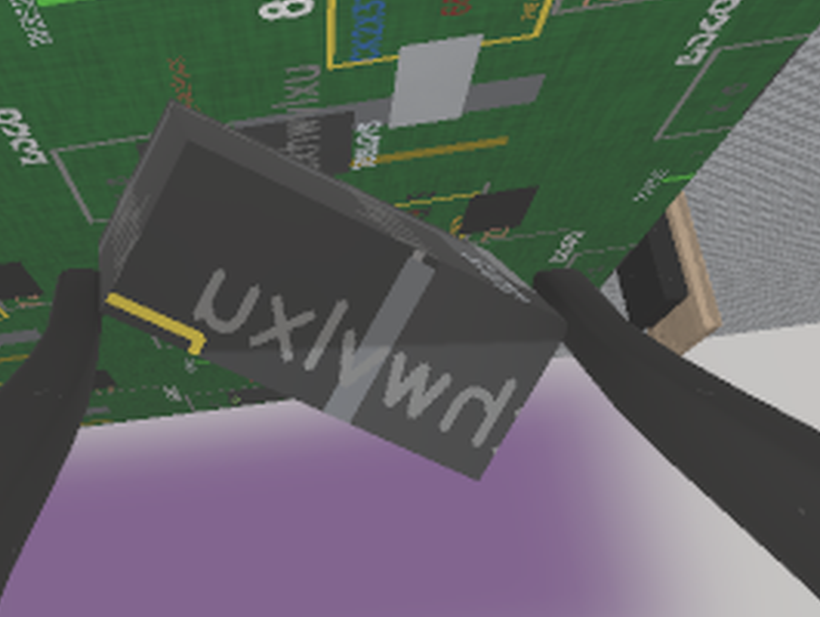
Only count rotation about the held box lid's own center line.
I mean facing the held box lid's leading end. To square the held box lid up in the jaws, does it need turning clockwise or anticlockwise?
clockwise

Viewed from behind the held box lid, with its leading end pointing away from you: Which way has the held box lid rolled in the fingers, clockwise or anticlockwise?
clockwise
